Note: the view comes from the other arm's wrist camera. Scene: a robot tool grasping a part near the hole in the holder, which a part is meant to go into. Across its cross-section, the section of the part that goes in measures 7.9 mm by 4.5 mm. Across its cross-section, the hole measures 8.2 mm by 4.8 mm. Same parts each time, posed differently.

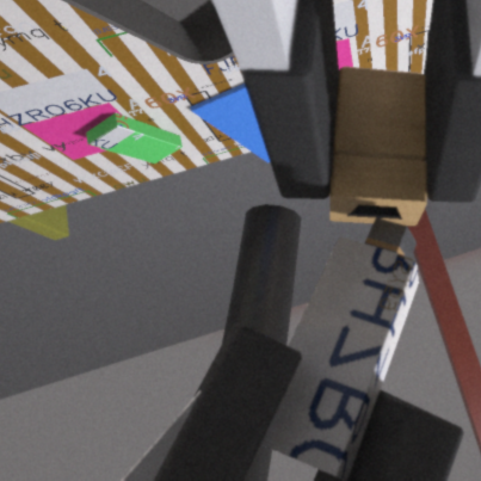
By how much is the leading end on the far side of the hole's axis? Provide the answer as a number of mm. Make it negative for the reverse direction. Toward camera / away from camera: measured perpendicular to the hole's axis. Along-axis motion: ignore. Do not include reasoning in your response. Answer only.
0.4
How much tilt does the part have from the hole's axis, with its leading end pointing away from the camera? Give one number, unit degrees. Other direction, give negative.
7
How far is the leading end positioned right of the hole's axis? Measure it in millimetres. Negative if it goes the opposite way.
2.7
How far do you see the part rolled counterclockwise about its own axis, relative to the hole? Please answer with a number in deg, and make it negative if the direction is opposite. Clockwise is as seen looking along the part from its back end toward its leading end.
13
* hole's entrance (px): [376, 211]
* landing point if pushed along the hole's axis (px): [393, 213]
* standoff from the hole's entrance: 2.6 mm

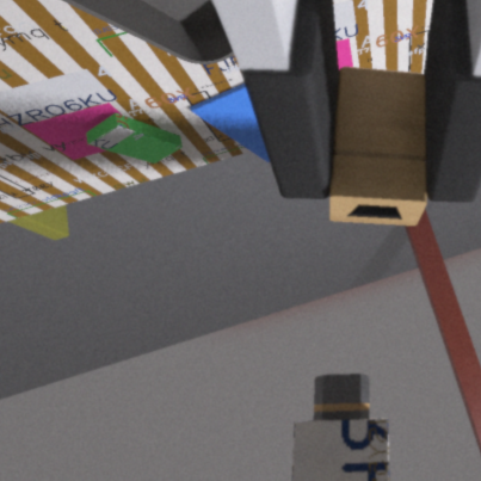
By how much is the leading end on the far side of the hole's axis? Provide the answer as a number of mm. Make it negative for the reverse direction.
1.0
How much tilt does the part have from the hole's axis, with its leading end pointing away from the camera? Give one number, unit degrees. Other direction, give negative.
0
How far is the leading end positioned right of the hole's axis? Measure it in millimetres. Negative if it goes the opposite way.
-4.0
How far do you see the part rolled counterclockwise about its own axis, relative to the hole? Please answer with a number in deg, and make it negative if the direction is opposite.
1
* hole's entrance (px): [376, 211]
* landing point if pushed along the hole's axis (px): [350, 213]
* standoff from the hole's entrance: 24.5 mm
